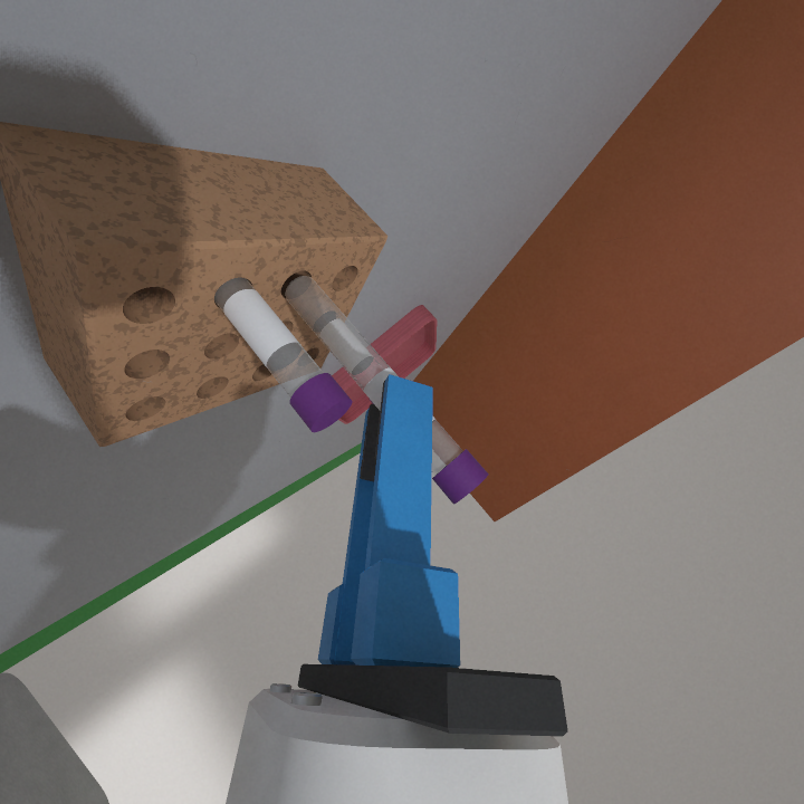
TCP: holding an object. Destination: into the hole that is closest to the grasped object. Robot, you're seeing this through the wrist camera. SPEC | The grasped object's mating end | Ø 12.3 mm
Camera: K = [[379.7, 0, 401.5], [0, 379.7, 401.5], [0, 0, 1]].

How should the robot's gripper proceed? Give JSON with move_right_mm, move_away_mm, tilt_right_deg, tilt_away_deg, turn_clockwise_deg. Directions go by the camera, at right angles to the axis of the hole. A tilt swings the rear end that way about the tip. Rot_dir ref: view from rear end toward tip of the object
{"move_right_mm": 0.1, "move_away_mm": -0.1, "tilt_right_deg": 0, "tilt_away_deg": 0, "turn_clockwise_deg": 0}

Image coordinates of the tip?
(298, 287)

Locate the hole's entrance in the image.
(296, 285)

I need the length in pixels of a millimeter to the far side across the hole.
1.6

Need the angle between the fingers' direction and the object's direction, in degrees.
47°

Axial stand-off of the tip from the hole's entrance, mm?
1.2 mm

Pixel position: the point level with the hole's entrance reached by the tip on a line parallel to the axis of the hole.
(296, 285)
